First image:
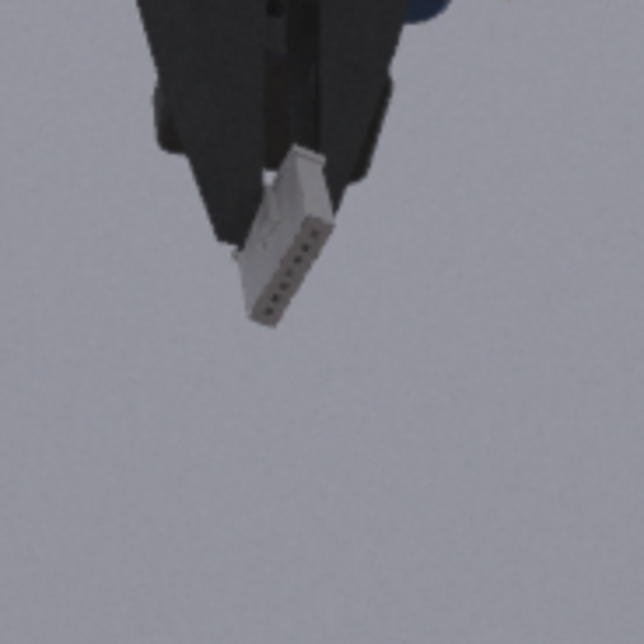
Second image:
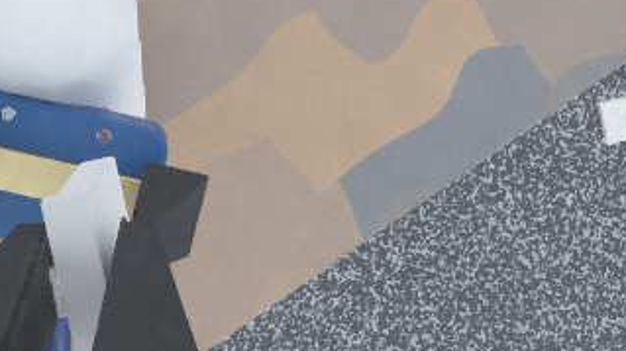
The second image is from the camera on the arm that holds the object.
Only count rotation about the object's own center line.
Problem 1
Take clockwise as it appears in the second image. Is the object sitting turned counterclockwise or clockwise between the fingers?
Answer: Counterclockwise
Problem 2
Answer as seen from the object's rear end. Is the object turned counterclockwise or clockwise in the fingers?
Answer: Counterclockwise
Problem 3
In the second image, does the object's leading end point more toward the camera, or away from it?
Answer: Away
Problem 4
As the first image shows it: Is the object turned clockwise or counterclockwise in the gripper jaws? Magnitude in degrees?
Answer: 12° clockwise
